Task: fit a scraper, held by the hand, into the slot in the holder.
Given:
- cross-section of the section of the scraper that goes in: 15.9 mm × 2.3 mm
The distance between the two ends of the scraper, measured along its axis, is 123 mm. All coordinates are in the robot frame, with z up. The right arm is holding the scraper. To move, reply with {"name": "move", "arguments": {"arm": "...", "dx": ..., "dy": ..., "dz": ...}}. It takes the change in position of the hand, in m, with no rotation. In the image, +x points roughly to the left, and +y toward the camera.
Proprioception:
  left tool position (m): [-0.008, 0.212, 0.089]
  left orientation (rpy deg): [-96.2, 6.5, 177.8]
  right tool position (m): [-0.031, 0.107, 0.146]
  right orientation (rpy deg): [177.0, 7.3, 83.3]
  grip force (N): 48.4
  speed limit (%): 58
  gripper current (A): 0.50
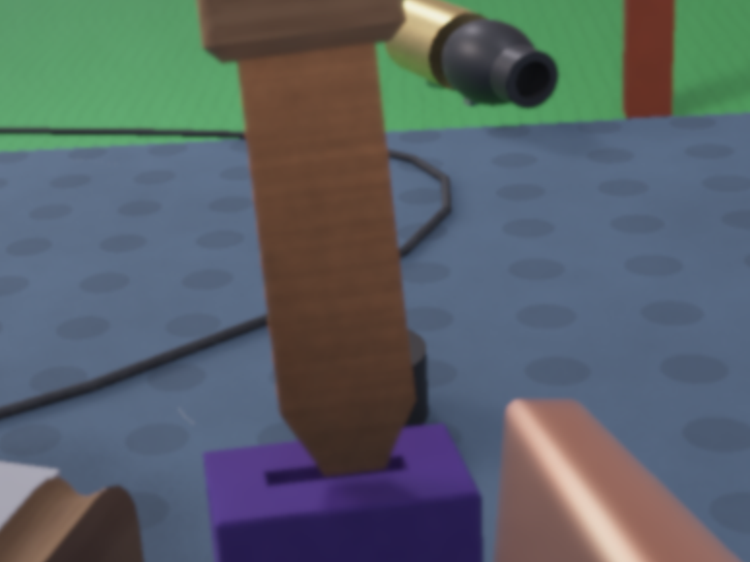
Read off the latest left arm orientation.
[-96.2, 6.5, 177.8]
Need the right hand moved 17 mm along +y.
{"name": "move", "arguments": {"arm": "right", "dx": 0.000, "dy": 0.017, "dz": 0.000}}
